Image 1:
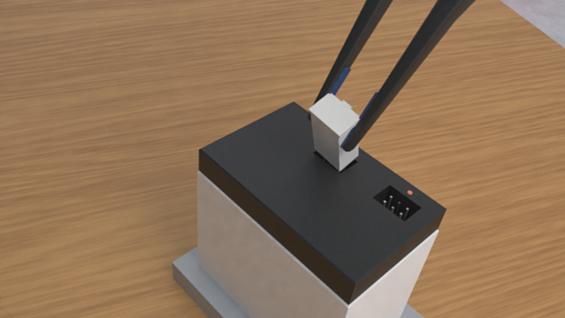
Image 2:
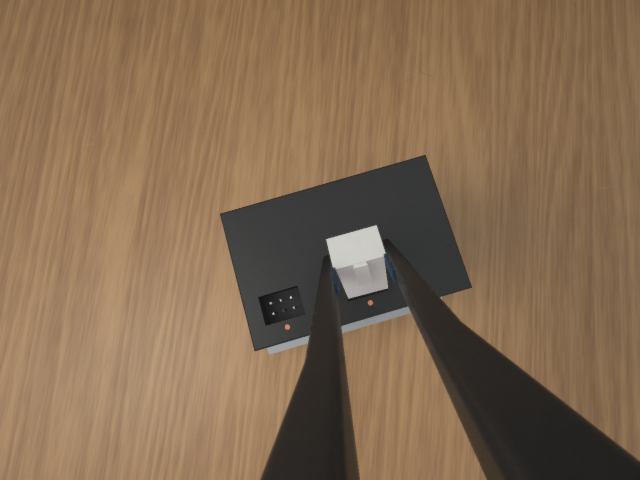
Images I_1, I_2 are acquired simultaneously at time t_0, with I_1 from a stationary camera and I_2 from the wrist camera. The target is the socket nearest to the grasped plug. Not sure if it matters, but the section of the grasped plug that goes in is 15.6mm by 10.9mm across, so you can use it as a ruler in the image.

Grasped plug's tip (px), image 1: (336, 152)
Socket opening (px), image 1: (335, 157)
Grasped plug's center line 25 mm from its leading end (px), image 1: (334, 120)
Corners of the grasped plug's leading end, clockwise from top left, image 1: (314, 148), (332, 133), (358, 155), (339, 171)
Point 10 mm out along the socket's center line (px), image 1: (339, 139)
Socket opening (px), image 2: (363, 281)
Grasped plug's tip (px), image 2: (364, 280)
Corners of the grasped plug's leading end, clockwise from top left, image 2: (342, 273), (380, 263), (388, 288), (348, 298)
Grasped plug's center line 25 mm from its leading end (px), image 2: (357, 253)
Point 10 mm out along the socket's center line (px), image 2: (366, 280)
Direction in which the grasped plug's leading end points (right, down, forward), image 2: [0.21, 0.45, 0.87]
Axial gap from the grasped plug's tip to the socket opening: 2.9 mm
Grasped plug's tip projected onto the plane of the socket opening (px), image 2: (364, 281)
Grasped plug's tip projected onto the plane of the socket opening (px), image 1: (335, 157)
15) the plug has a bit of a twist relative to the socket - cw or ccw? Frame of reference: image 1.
cw
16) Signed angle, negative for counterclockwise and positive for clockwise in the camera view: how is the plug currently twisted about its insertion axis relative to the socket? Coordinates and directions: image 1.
3°
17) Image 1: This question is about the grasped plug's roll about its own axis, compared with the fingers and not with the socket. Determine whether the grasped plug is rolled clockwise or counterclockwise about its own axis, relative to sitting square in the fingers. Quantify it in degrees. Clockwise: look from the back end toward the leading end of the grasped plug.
0°
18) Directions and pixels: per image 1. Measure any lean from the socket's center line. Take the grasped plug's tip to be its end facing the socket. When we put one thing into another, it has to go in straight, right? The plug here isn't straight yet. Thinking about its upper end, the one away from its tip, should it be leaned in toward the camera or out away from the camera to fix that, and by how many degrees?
Out away from the camera, 20 degrees.
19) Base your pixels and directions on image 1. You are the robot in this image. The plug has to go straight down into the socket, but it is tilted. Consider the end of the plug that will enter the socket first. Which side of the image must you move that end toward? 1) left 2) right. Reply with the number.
1
